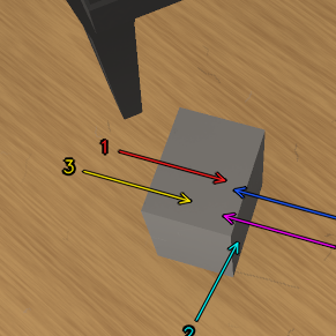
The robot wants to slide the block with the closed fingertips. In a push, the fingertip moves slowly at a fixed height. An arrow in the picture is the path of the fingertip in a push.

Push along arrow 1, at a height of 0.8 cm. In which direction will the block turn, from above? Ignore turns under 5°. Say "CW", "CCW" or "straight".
CW
